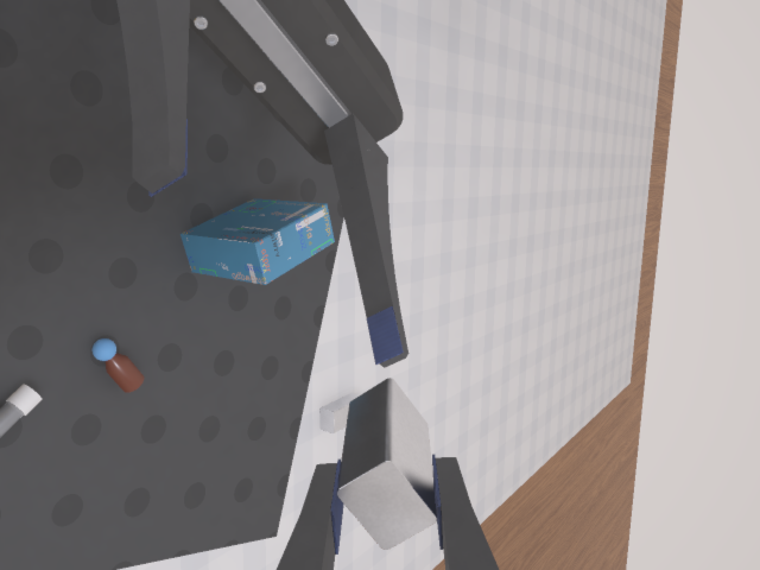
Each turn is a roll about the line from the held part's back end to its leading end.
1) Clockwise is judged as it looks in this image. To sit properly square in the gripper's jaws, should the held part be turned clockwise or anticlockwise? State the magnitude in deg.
Clockwise, 31 degrees
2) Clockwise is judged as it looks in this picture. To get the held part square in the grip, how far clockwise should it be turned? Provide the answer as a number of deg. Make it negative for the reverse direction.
+31
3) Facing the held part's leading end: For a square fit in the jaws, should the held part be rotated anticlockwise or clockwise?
Anticlockwise
